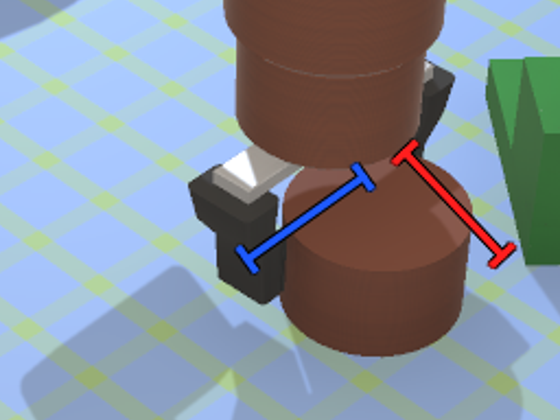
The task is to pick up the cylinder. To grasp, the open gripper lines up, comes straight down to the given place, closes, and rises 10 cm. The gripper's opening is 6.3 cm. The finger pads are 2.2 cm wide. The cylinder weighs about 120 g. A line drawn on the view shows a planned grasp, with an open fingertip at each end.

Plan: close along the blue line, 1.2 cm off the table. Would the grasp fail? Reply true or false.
true
